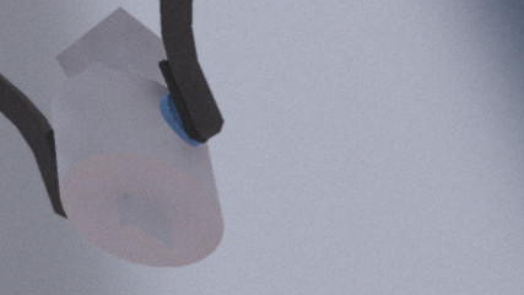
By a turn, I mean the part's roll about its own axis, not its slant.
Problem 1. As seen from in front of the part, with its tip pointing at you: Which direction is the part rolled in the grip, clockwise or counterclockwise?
Counterclockwise
